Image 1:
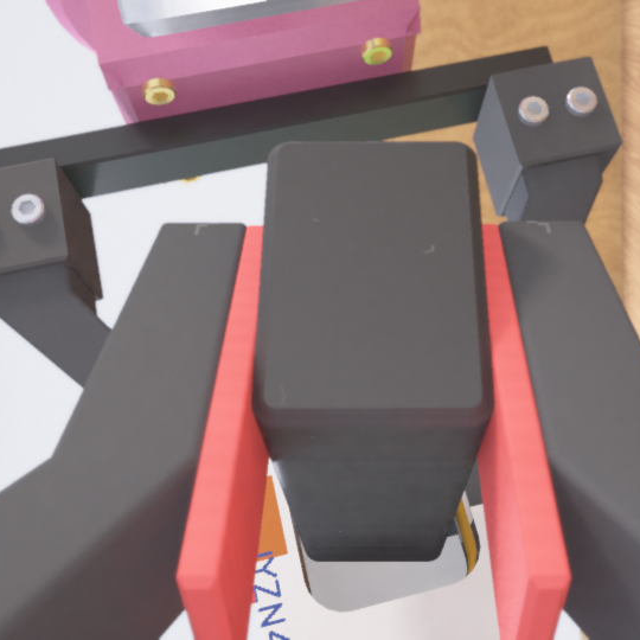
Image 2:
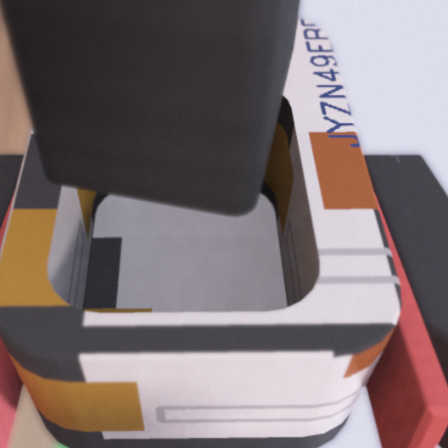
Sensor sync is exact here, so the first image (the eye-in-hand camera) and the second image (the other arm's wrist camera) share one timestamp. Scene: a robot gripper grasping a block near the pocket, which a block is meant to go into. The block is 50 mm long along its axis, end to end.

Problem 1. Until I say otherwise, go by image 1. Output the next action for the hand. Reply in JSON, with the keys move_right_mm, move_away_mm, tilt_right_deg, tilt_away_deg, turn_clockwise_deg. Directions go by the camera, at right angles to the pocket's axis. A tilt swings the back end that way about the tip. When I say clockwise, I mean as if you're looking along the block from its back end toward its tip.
{"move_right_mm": -0.1, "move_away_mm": 0.2, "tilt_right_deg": 0, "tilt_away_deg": 0, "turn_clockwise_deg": -14}
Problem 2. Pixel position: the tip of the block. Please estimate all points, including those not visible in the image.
(373, 466)
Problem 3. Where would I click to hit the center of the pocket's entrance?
(372, 482)
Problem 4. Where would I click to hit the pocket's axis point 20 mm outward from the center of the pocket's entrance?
(372, 434)
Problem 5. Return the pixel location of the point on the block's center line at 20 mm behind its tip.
(373, 410)
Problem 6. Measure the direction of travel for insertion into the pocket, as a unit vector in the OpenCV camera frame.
[0.01, 0.44, 0.90]
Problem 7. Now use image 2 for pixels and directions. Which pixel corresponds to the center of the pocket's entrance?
(184, 176)
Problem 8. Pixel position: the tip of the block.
(182, 109)
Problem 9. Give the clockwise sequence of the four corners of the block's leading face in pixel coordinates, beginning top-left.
(139, 30), (283, 50), (241, 217), (56, 183)
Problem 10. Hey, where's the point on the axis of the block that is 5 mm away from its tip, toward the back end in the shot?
(181, 60)
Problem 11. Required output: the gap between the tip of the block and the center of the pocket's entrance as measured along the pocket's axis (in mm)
8.0 mm
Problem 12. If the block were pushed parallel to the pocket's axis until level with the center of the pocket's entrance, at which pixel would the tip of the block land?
(183, 175)
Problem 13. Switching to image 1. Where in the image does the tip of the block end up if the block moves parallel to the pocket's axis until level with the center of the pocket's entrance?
(373, 483)
